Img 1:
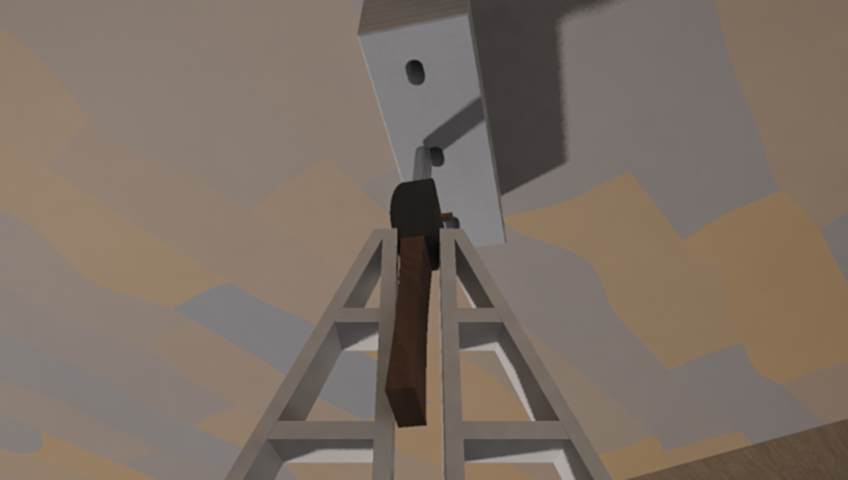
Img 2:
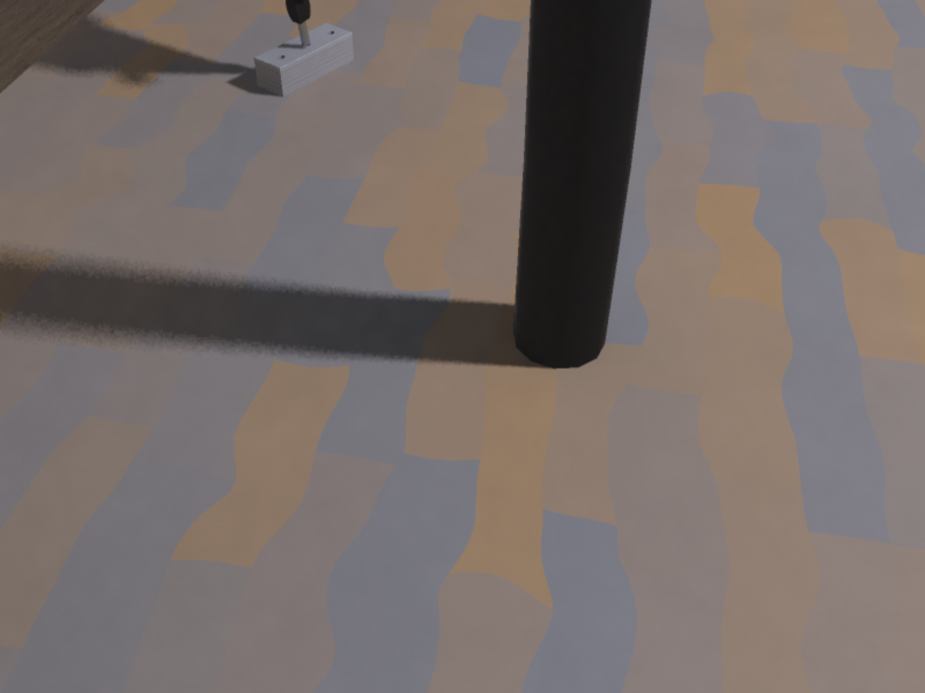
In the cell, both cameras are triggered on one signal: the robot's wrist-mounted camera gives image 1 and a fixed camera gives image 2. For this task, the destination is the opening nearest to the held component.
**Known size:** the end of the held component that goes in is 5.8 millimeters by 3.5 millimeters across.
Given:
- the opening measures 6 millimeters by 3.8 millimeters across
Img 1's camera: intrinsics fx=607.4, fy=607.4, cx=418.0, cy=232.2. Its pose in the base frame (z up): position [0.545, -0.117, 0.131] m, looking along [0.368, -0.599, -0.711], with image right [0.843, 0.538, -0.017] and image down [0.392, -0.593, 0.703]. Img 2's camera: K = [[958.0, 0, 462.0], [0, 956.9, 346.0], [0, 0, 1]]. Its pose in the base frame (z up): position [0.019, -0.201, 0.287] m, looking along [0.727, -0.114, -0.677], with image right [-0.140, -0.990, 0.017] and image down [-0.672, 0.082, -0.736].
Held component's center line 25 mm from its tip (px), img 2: [298, 6]
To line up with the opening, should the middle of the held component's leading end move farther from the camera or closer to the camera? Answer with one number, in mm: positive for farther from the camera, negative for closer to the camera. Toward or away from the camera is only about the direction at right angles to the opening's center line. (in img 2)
3
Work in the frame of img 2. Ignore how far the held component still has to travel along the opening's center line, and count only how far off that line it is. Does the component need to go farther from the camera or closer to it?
Farther from the camera, by 3 mm.
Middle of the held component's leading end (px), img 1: [423, 156]
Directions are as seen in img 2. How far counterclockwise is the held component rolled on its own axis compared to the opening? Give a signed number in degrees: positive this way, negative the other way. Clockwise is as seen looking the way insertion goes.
-1
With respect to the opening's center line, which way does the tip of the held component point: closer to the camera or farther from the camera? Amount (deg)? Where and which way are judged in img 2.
Farther, 5 degrees
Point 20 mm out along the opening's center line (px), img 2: [303, 13]
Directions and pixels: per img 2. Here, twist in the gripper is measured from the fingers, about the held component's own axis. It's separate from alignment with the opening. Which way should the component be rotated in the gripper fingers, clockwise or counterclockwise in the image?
Clockwise
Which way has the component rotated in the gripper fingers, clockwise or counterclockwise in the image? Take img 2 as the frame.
Counterclockwise
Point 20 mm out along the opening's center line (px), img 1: [436, 216]
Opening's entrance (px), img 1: [436, 156]
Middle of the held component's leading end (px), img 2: [306, 44]
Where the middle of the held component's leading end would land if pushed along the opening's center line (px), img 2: [306, 47]
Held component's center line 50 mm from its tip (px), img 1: [412, 313]
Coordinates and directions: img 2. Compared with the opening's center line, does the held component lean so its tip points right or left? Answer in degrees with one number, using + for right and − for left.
6
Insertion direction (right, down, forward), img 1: [0.02, -0.70, 0.71]
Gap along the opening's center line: 2 mm
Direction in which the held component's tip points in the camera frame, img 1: [0.04, -0.60, 0.80]
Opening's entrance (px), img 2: [306, 44]
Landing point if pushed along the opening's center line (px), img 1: [423, 151]
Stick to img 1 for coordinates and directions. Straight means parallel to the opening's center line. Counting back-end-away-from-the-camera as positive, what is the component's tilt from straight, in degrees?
-7 degrees
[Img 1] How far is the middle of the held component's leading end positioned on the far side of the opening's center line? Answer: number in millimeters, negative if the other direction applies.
-2
